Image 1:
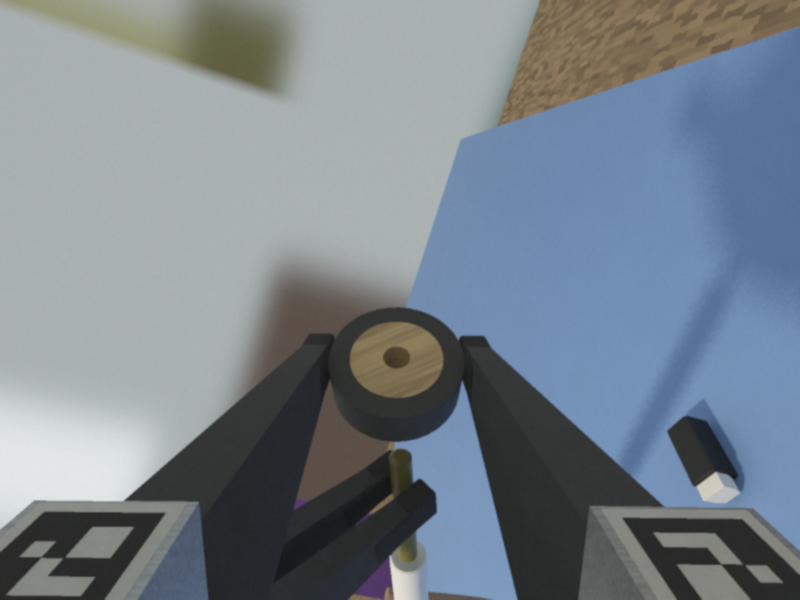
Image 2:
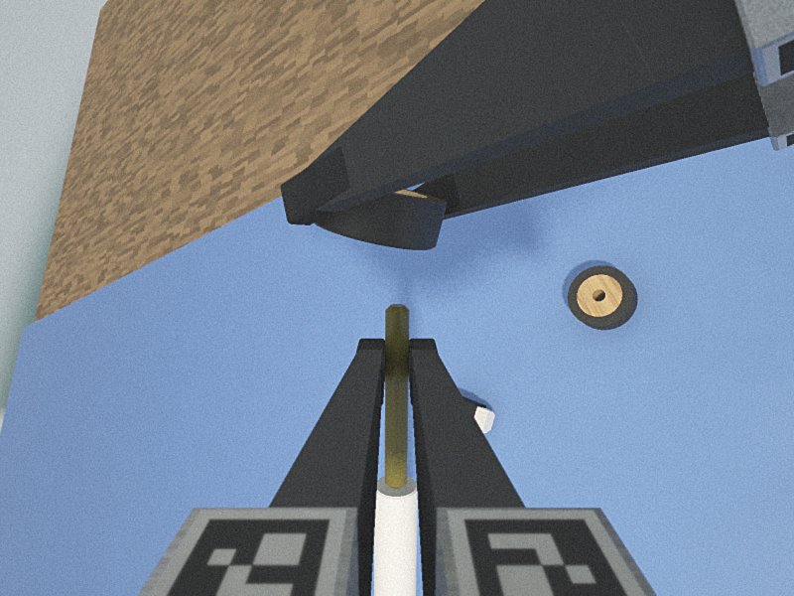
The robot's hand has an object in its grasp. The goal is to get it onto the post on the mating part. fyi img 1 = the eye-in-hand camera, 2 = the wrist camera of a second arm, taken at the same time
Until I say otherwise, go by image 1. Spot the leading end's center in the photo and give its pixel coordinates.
[396, 384]
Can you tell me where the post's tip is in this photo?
[400, 454]
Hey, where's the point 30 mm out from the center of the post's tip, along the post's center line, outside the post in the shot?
[394, 386]
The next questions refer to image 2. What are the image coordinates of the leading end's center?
[373, 233]
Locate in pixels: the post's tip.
[397, 305]
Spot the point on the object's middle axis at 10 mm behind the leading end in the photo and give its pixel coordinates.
[380, 201]
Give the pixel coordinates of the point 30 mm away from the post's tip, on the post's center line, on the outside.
[398, 205]
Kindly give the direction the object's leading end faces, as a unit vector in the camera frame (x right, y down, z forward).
[-0.22, 0.94, 0.27]
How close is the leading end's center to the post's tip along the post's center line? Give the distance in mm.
22 mm
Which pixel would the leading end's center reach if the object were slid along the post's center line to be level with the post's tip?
[373, 301]
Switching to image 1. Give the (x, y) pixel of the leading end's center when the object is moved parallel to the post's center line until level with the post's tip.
[399, 431]
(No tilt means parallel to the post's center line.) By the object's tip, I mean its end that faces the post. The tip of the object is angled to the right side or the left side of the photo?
It is angled to the left side.
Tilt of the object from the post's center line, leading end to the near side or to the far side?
far side
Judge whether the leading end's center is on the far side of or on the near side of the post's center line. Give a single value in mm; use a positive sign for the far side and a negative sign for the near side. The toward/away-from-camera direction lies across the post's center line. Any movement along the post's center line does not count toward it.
10
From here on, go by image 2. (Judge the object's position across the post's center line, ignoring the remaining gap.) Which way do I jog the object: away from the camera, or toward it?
toward
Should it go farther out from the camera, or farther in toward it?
Farther in toward the camera, 6 mm.
